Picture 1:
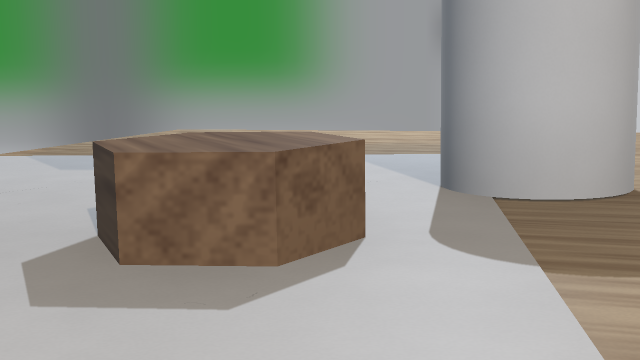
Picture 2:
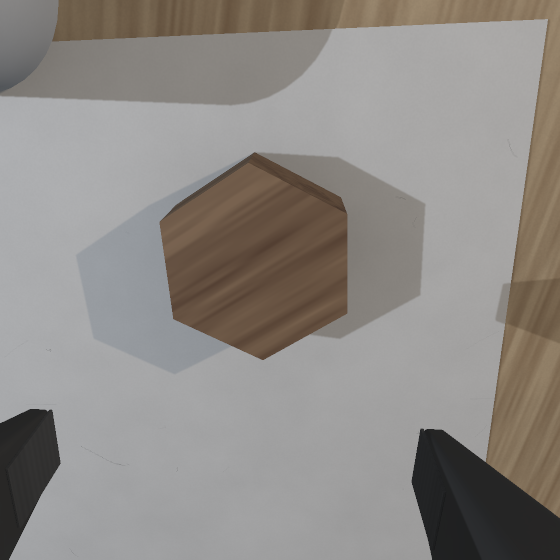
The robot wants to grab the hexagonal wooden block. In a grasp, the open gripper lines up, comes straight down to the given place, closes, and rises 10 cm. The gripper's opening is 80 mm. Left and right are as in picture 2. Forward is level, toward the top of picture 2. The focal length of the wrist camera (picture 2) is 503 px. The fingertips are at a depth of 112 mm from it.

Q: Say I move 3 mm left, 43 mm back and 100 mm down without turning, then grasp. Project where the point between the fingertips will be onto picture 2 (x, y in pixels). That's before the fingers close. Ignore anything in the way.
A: (258, 371)

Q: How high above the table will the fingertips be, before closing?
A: 13 mm

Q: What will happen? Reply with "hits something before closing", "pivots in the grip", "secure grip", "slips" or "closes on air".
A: closes on air
